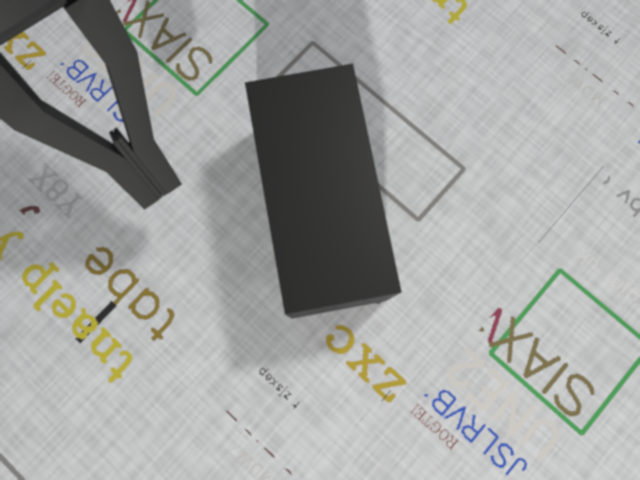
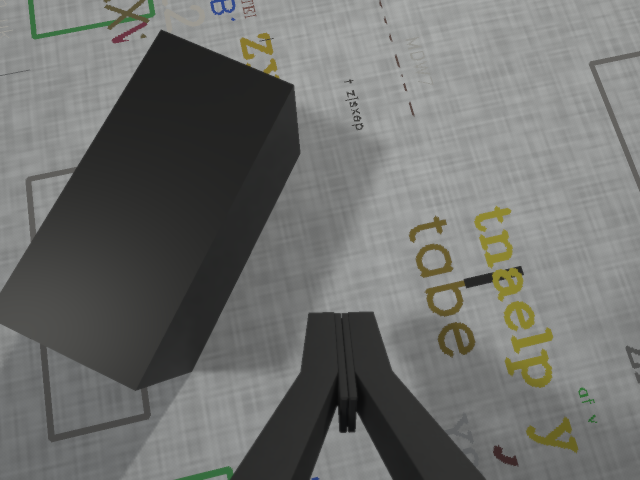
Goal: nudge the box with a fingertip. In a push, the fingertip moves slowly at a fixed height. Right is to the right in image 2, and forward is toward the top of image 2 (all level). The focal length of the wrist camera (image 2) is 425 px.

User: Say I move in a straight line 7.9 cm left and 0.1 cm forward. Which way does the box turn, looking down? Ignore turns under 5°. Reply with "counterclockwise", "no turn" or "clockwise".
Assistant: clockwise
